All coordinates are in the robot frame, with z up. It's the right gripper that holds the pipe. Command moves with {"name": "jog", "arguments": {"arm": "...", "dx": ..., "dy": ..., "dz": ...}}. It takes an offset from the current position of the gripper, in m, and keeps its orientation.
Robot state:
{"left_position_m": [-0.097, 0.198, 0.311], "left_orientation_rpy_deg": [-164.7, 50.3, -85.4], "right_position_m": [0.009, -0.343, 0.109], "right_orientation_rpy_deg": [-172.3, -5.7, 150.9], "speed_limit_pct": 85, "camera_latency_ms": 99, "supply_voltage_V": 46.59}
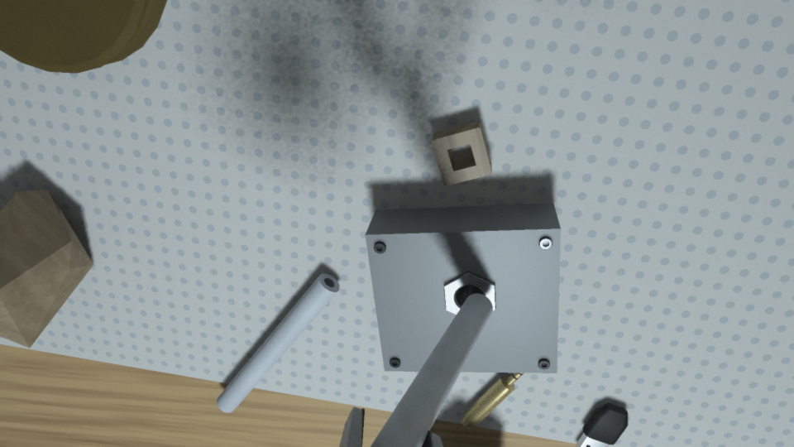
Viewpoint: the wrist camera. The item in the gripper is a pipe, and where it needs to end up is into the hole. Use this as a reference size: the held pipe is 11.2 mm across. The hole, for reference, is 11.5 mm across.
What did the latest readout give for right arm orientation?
[-172.3, -5.7, 150.9]

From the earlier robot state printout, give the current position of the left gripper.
[-0.097, 0.198, 0.311]

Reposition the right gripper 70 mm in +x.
{"name": "jog", "arguments": {"arm": "right", "dx": 0.070, "dy": 0.000, "dz": 0.000}}
